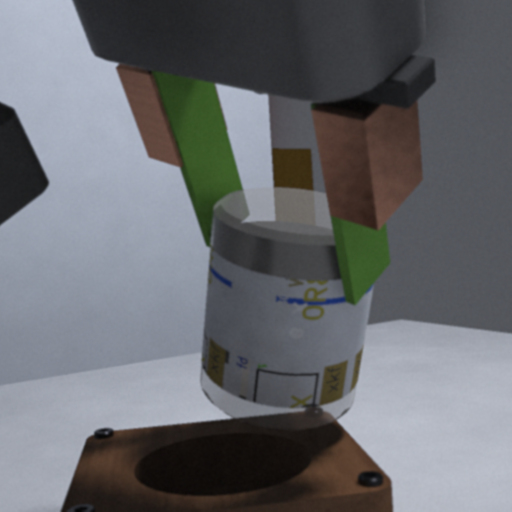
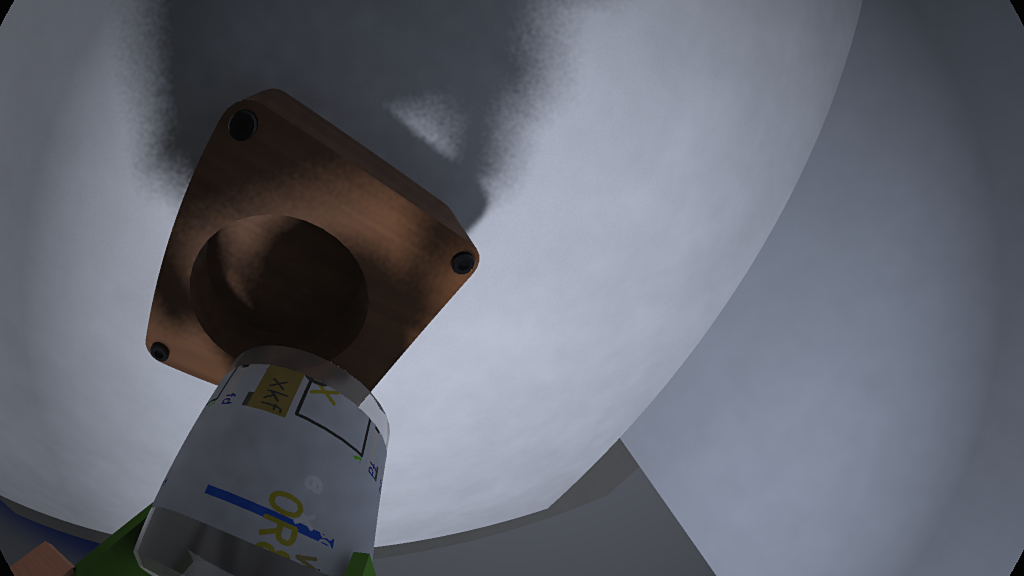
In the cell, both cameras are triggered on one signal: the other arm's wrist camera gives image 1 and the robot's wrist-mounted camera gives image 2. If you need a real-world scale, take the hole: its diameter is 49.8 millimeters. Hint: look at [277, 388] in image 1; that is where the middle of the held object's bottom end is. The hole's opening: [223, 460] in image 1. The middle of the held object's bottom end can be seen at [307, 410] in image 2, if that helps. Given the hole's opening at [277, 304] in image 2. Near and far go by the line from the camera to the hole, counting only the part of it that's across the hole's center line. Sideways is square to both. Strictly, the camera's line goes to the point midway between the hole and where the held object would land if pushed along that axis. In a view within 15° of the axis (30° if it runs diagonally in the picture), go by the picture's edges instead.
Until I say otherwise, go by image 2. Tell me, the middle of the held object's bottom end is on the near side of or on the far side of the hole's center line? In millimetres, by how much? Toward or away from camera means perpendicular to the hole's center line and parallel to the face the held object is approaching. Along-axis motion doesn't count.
far side, 24.0 mm

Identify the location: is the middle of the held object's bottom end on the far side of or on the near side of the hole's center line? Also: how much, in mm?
far side, 24.0 mm

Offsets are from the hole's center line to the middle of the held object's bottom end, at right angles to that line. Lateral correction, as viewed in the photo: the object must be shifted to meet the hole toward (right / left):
Left

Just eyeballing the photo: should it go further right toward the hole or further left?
It should go further left.
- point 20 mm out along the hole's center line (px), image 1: [219, 389]
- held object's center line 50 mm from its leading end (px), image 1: [295, 237]
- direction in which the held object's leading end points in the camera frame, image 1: [-0.10, 0.94, 0.31]
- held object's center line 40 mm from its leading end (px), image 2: [262, 542]
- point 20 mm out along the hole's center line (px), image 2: [270, 361]
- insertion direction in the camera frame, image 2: [-0.40, -0.57, 0.71]
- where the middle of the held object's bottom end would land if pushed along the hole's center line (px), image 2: [306, 371]
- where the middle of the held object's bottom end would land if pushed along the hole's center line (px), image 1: [279, 435]

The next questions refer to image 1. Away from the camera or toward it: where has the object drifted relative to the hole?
Away from it

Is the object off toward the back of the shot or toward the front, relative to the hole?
Toward the back
